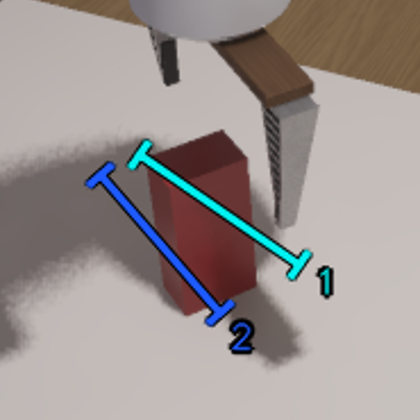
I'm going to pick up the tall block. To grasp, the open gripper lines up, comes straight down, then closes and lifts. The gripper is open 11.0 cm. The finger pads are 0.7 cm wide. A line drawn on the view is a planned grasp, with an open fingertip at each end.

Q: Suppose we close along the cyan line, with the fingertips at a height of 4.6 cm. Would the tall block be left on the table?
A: No
